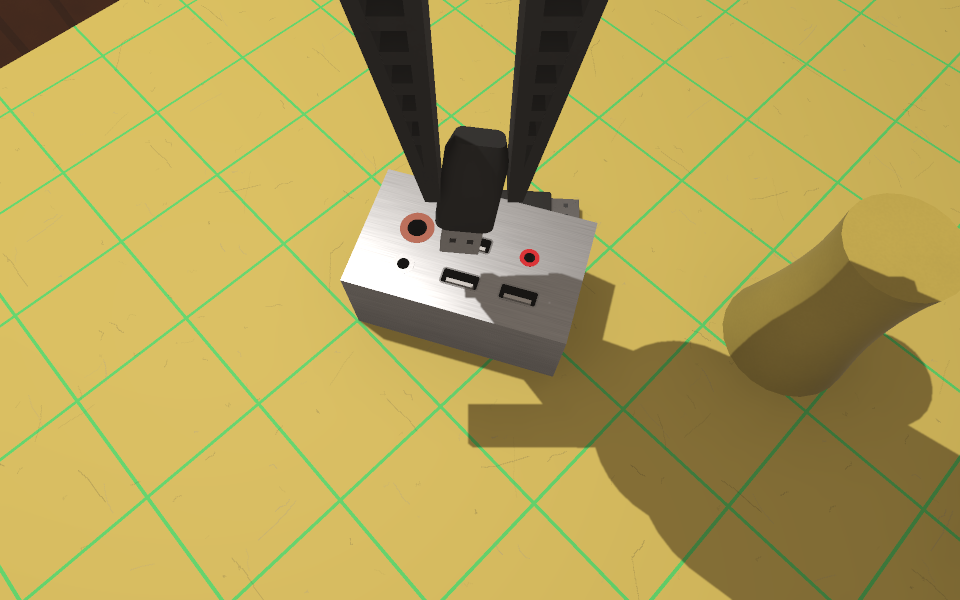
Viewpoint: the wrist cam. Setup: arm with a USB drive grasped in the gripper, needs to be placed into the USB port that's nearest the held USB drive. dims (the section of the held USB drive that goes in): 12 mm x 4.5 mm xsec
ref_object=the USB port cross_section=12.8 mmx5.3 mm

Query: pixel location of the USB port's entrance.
[460, 279]
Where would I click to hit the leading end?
[458, 248]
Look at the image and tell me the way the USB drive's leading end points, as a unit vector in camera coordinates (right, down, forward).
[-0.15, 0.60, 0.79]
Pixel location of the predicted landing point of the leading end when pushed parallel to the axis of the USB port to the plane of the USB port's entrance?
[460, 279]
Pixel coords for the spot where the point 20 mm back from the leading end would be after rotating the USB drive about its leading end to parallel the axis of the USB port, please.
[457, 214]
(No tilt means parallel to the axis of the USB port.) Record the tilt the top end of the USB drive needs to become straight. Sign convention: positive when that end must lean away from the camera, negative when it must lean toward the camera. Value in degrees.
-13°
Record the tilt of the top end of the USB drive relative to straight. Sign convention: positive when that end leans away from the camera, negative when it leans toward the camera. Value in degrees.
13°
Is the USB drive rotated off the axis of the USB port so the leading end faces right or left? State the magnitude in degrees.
9° left
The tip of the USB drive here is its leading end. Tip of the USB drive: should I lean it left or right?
Right.
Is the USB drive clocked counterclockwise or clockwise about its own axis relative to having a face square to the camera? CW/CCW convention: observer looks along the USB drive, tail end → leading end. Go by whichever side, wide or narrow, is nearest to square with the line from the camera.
counterclockwise
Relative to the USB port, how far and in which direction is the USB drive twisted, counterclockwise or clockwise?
It's twisted 17° counterclockwise.
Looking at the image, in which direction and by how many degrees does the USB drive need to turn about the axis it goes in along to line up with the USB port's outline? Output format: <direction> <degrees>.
clockwise 17
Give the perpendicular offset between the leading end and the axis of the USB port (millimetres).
0.1
